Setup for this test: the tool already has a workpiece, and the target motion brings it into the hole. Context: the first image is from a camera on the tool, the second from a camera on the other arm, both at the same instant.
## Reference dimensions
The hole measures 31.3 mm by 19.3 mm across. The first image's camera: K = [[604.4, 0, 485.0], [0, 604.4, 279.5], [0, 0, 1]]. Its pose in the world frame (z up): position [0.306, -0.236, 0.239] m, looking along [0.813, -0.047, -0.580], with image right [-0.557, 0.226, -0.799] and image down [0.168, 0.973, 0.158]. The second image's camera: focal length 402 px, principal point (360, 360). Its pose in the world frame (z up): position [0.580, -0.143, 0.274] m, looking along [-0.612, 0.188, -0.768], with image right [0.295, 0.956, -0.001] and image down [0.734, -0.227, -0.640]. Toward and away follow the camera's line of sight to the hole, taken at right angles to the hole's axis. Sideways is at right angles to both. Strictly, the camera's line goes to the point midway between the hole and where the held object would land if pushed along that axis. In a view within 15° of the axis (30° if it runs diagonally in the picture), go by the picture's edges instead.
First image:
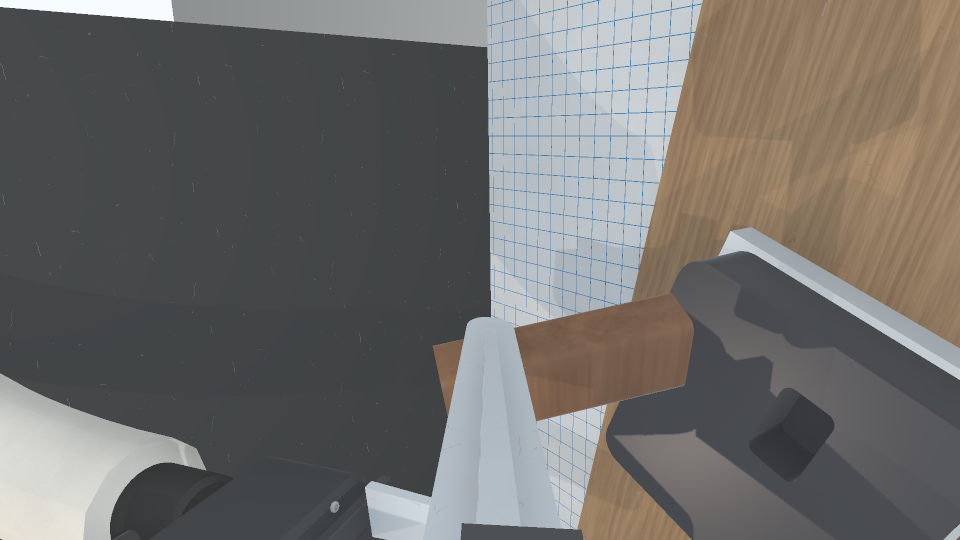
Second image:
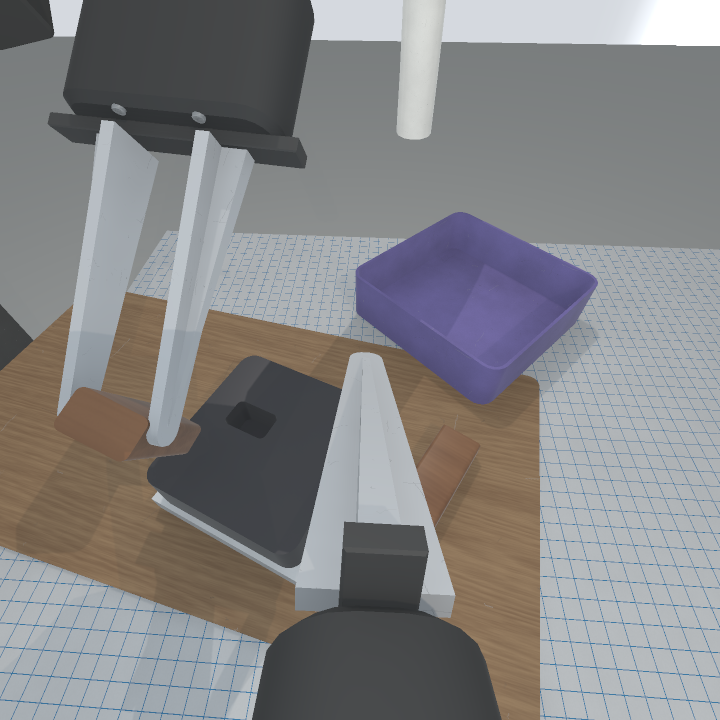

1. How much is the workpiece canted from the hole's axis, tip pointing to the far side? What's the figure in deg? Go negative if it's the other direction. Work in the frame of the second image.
+28

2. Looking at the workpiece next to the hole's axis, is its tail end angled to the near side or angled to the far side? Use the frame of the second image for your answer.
Near side

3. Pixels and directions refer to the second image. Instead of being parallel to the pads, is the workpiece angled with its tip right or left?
Left

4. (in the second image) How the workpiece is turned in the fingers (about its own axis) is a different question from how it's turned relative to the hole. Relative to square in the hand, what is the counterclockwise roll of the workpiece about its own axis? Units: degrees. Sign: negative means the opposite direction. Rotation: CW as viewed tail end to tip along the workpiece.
-15

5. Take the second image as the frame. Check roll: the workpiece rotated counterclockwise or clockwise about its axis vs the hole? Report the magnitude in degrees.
Counterclockwise, 1°
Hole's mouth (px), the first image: (789, 435)
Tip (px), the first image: (676, 339)
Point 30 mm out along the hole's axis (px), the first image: (740, 464)
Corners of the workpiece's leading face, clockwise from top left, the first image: (668, 288), (695, 325), (684, 389), (660, 352)
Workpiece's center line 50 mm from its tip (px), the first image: (531, 373)
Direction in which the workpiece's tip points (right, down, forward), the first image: [0.97, -0.21, 0.11]
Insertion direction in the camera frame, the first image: [0.80, -0.16, 0.58]
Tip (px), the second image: (170, 429)
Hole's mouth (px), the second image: (251, 419)
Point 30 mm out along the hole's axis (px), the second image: (240, 393)
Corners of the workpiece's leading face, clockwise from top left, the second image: (156, 402), (203, 427), (185, 456), (137, 431)
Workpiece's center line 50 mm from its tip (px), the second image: (134, 426)
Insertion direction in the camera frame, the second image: [0.00, 0.64, 0.77]
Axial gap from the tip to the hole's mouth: 2.91 cm
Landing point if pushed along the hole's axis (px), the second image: (187, 453)
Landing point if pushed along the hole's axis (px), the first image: (726, 322)

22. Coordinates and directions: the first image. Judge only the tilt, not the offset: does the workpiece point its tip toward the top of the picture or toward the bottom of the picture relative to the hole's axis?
Down

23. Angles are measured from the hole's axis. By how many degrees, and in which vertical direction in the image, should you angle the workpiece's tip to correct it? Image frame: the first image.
10° up
